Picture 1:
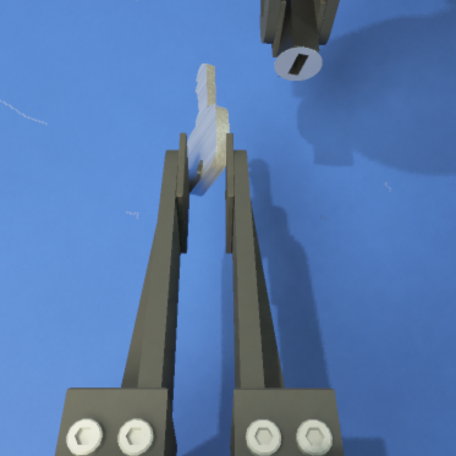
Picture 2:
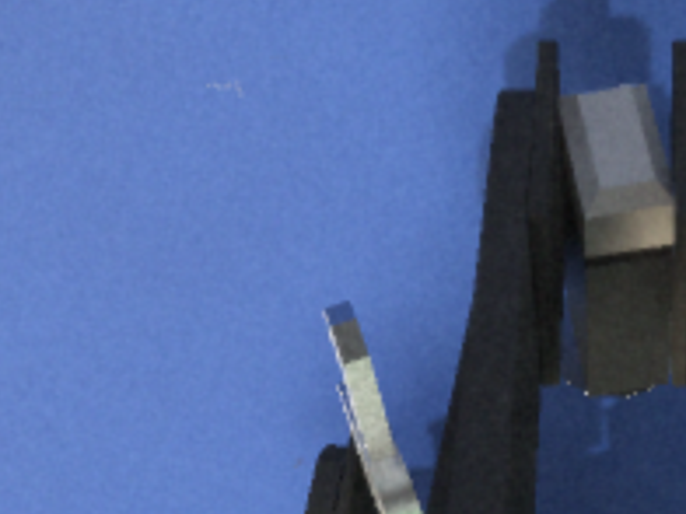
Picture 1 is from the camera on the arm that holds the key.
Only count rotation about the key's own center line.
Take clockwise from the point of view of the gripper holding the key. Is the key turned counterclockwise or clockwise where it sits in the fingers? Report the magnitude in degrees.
Clockwise, 25.4 degrees
